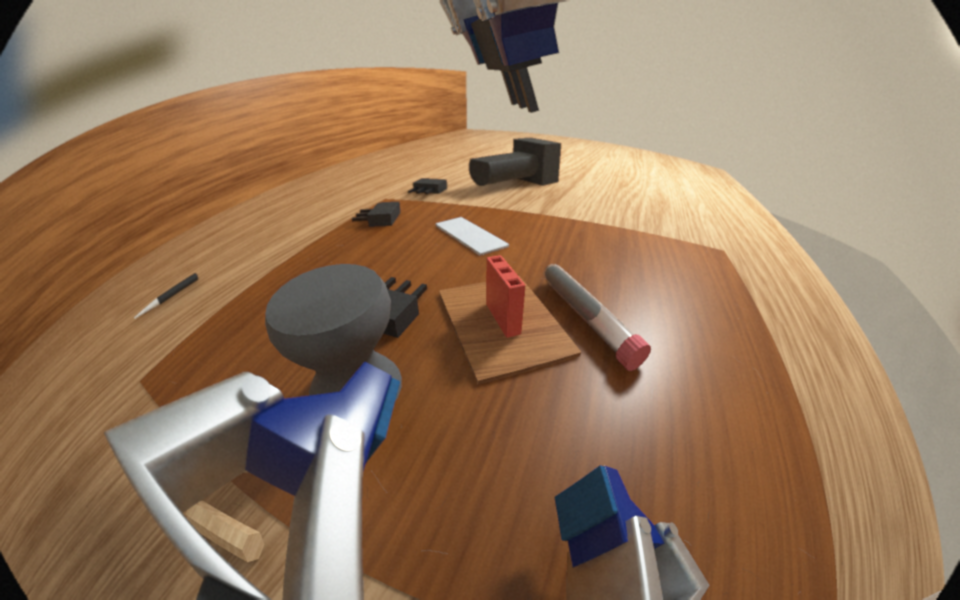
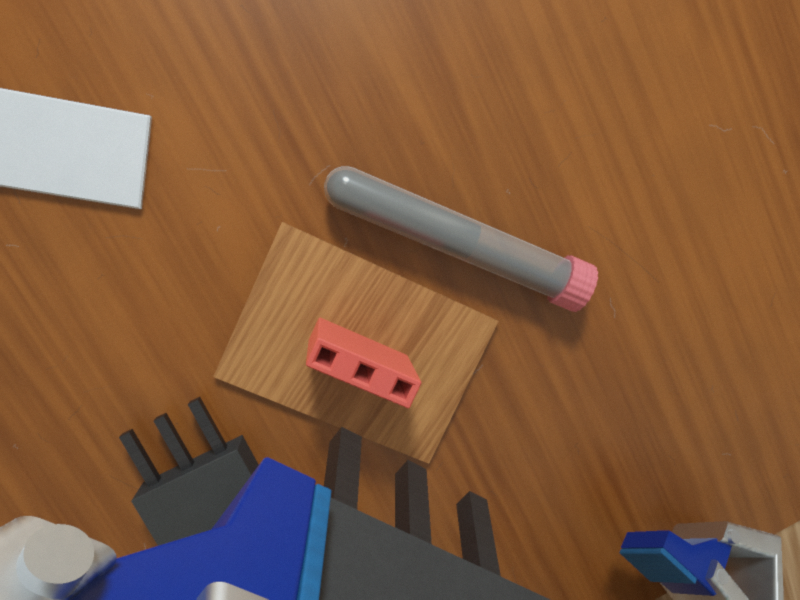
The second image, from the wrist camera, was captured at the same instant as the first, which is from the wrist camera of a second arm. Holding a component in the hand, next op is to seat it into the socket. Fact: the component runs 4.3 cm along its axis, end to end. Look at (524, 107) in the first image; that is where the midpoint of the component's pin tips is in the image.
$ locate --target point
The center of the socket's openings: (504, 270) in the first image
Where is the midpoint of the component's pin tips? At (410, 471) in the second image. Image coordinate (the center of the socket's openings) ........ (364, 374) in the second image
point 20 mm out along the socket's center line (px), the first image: (506, 234)
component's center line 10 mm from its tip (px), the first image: (518, 86)
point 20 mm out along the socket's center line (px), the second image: (369, 395)
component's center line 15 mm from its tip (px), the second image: (413, 550)
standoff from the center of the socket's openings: 80.5 mm
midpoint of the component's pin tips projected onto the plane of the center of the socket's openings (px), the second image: (372, 349)
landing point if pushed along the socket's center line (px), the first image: (517, 267)
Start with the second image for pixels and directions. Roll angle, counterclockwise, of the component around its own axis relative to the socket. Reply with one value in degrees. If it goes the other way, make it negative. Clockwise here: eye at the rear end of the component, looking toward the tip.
-7
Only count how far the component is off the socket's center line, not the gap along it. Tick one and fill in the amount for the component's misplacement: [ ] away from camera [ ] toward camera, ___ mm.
Toward camera, 6.3 mm
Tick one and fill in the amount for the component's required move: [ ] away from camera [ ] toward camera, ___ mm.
Away from camera, 6.3 mm
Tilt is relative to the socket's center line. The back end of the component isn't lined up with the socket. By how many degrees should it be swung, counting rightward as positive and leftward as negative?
+10°
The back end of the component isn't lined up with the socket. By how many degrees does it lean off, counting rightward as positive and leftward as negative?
-10°
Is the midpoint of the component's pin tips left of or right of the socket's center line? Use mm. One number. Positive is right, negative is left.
4.0
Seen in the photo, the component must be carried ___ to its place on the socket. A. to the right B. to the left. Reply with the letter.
B
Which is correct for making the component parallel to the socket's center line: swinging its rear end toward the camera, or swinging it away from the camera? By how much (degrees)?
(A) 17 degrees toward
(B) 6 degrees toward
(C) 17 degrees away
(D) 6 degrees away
A
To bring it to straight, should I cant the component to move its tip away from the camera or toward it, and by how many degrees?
Tip away from the camera, 17°
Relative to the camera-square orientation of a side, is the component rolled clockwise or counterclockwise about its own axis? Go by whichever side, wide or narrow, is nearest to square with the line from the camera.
clockwise
